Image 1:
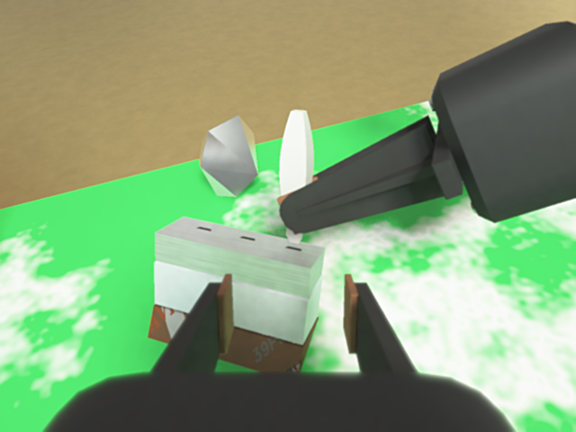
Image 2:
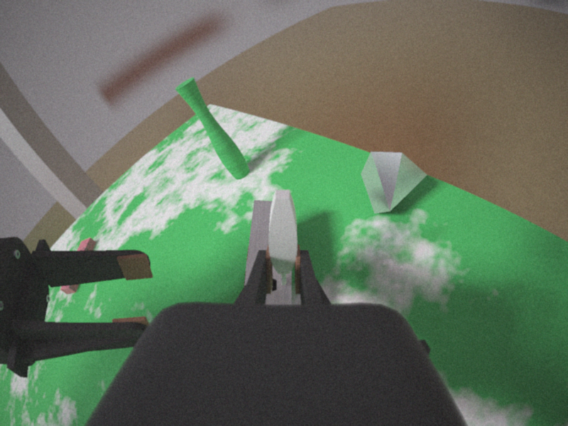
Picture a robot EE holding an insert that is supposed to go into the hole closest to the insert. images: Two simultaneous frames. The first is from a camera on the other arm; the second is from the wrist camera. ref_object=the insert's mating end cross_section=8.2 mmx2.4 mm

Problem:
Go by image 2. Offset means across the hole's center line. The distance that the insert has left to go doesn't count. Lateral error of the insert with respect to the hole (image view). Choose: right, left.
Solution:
Right
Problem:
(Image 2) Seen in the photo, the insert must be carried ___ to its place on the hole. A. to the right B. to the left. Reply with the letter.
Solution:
B
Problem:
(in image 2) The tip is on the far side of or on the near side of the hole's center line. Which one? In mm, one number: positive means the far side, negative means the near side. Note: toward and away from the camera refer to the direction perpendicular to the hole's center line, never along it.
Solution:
1.7
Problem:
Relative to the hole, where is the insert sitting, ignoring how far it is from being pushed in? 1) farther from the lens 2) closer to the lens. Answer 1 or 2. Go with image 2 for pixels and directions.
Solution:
1
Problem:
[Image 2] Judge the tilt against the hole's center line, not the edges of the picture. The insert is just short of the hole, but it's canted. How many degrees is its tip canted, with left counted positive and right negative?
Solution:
-4°
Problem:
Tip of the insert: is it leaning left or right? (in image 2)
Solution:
Right.
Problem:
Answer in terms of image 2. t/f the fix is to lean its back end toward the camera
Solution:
true
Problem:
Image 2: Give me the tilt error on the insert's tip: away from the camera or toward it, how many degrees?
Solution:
Toward the camera, 3°
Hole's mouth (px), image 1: (293,248)
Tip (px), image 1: (294,242)
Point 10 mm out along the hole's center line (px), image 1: (295,229)
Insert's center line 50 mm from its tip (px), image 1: (297,143)
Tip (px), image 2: (283,282)
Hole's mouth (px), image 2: (274,284)
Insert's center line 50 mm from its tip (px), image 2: (282,220)
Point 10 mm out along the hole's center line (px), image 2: (274,276)
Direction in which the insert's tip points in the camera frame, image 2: [0.00, 0.73, 0.68]
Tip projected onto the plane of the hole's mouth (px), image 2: (283,283)
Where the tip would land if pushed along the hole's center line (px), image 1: (294,244)
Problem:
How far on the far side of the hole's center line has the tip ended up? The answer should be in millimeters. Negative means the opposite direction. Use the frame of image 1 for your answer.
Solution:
5.4
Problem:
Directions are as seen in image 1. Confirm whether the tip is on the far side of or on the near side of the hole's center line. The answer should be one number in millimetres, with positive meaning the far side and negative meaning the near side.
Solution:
5.4
